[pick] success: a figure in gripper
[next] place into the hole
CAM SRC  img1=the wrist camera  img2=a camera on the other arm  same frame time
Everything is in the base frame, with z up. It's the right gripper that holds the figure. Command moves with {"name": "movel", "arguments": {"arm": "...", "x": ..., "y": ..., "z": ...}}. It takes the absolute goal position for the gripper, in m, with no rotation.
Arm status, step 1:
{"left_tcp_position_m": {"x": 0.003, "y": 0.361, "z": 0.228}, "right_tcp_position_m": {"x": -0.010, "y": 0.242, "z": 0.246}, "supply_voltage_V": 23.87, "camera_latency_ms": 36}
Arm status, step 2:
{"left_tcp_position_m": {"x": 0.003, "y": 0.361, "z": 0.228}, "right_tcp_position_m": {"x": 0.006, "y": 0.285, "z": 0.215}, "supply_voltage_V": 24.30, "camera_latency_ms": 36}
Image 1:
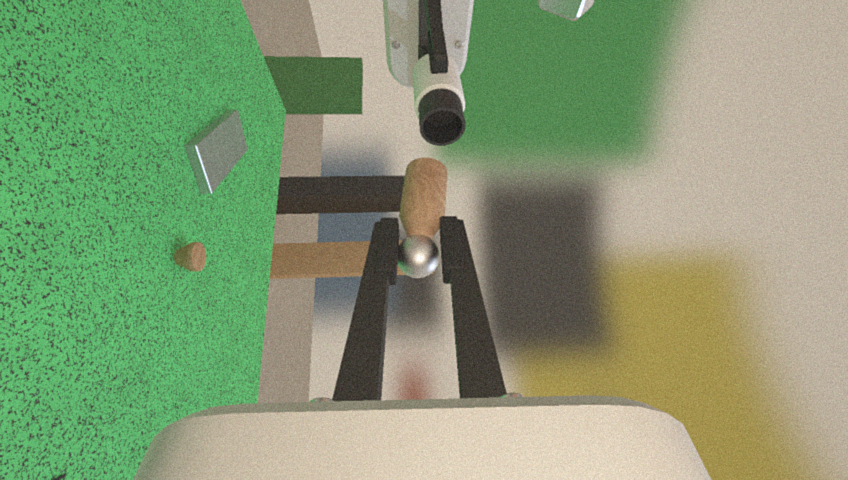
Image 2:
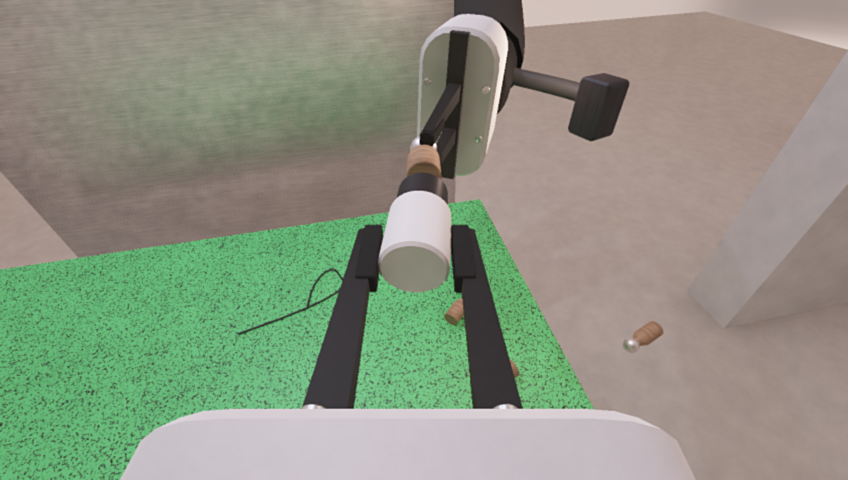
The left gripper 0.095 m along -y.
{"name": "movel", "arguments": {"arm": "left", "x": 0.003, "y": 0.266, "z": 0.228}}
